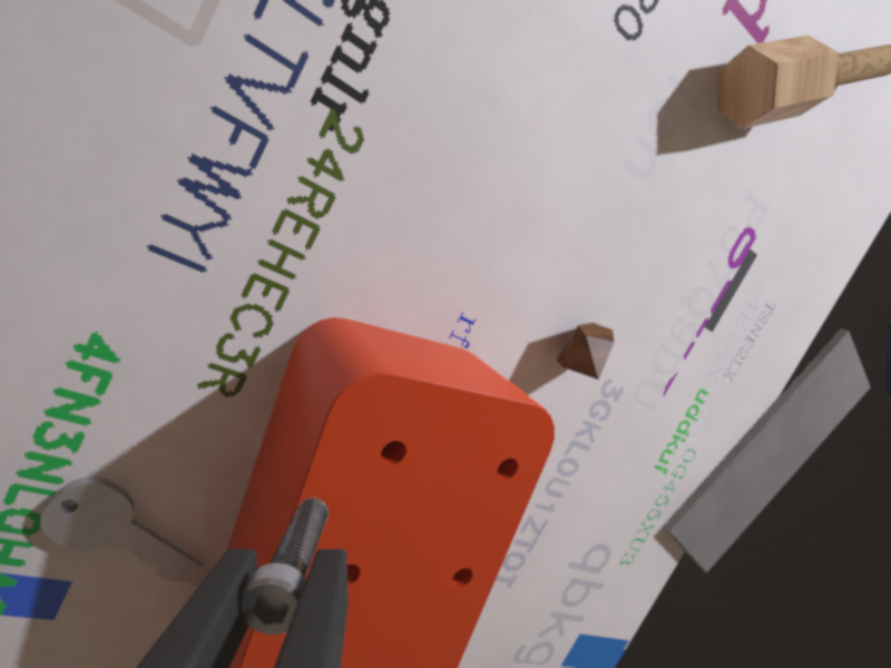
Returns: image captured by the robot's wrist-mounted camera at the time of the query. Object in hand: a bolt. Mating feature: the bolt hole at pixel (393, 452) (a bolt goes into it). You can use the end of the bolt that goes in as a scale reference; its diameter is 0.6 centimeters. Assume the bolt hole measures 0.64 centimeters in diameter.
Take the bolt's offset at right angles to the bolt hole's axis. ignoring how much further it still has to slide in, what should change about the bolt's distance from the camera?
make it farther
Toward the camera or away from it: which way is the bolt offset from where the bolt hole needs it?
Toward
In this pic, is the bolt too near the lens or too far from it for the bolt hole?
Too near
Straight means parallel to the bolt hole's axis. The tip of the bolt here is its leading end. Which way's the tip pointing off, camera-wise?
Away from the camera.
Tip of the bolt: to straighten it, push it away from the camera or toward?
Toward
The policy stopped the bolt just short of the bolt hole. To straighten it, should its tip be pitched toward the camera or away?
Its tip should be pitched toward the camera.
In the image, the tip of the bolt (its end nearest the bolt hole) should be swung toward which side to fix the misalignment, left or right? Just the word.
left
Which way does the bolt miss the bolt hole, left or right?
left
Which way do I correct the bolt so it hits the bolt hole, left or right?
right
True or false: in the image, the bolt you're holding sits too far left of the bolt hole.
True
